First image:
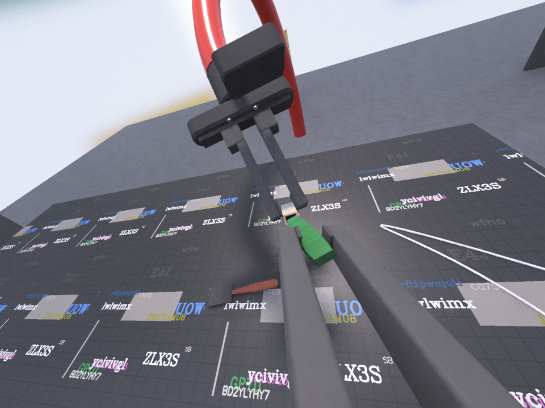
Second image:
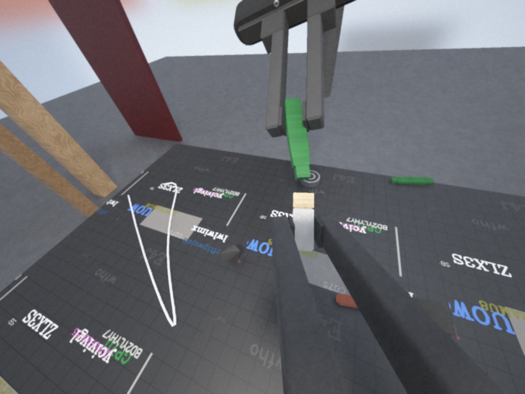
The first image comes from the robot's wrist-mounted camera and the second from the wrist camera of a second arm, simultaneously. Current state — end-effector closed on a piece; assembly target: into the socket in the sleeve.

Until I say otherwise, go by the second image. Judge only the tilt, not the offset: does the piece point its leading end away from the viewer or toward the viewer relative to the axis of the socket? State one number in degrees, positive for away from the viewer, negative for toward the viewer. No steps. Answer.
0

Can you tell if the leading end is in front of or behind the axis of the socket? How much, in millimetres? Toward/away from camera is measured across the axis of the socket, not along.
1.9 mm in front

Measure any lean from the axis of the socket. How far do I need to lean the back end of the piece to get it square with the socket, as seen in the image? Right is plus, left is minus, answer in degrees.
8°

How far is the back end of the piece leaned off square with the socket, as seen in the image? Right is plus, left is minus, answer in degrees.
-8°

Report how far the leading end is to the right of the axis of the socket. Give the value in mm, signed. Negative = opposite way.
-0.3

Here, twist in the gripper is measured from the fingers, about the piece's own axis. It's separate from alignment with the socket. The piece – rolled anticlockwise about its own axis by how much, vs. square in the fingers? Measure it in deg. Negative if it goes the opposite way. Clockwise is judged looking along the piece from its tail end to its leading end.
27

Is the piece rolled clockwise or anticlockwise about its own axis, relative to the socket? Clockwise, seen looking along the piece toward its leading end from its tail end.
Anticlockwise
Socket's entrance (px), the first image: x=291, y=218
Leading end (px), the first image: x=292, y=220
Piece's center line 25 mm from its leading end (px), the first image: x=301, y=230
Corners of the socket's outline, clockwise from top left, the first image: x=285, y=216, x=295, y=213, x=297, y=219, x=287, y=222
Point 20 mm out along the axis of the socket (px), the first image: x=293, y=226
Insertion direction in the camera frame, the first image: [-0.01, -0.25, 0.97]
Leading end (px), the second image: x=303, y=178
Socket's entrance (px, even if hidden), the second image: x=303, y=194
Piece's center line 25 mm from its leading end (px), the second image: x=298, y=147
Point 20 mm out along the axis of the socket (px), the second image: x=303, y=168
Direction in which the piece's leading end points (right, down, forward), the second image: [0.07, 0.96, -0.28]
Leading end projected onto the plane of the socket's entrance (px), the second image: x=302, y=194
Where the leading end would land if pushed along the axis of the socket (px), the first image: x=291, y=216

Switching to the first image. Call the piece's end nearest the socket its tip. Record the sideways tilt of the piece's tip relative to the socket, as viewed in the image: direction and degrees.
Left, 8°

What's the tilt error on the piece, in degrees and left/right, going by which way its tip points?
8° left
